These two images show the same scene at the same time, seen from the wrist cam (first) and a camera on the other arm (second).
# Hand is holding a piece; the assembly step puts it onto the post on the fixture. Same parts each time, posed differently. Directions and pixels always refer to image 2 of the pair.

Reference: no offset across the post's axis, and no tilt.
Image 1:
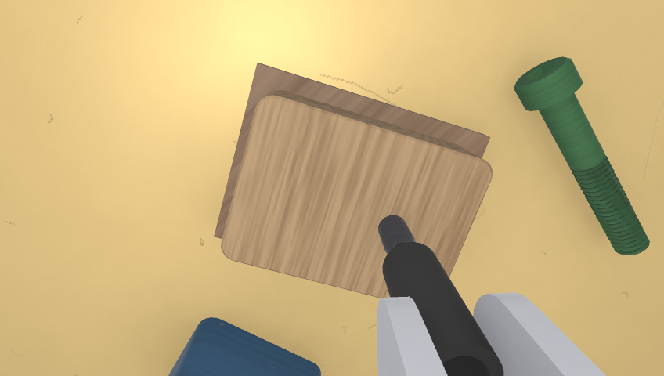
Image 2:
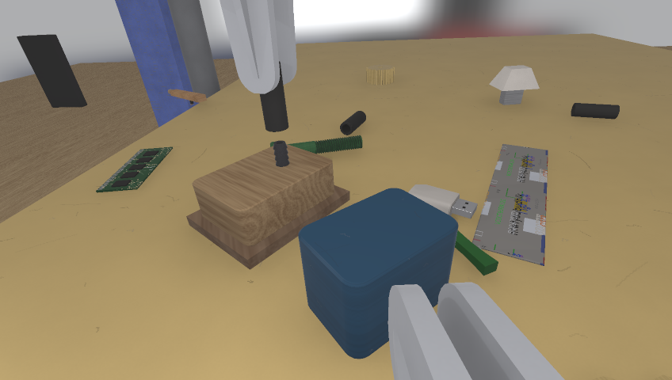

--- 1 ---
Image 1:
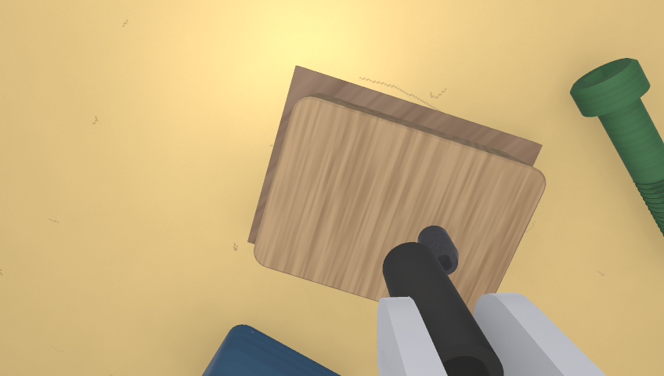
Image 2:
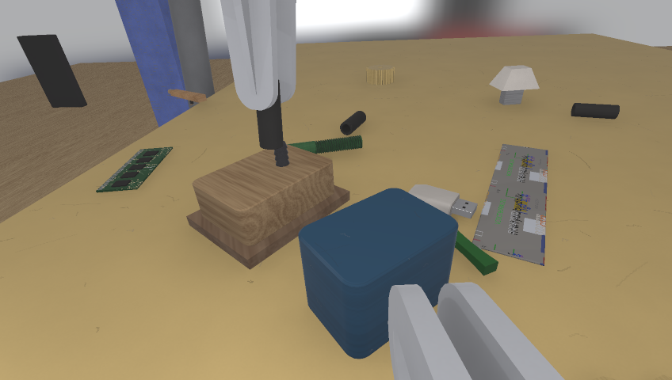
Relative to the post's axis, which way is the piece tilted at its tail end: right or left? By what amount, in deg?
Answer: right, 4°

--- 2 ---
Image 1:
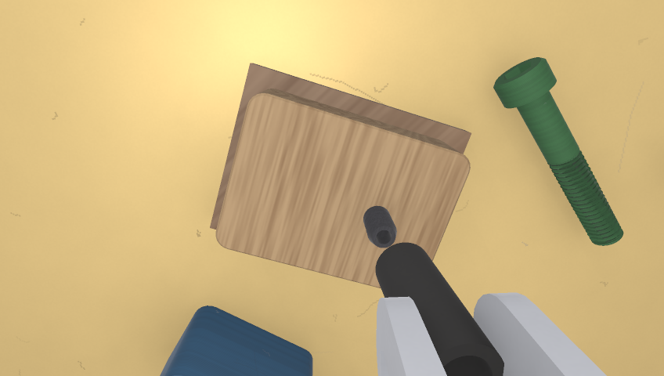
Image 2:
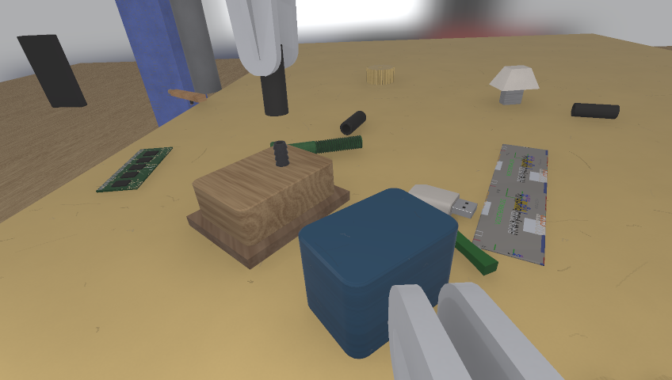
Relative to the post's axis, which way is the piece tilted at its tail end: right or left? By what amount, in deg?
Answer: right, 2°

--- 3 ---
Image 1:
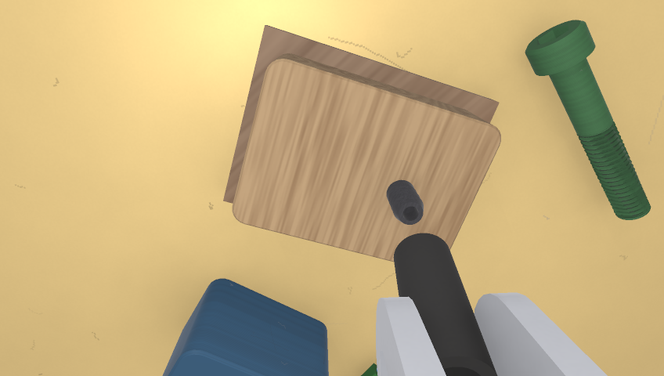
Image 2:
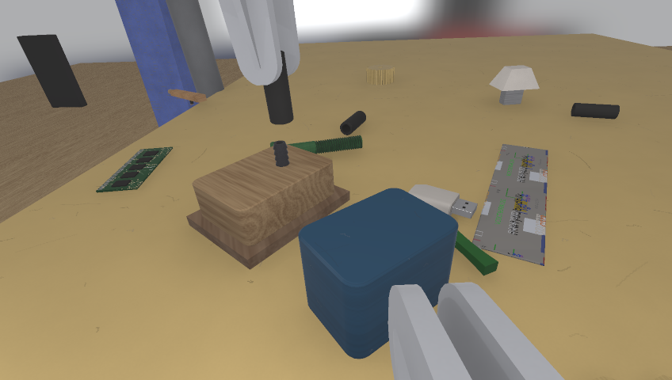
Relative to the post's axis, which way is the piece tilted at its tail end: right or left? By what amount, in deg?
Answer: left, 1°
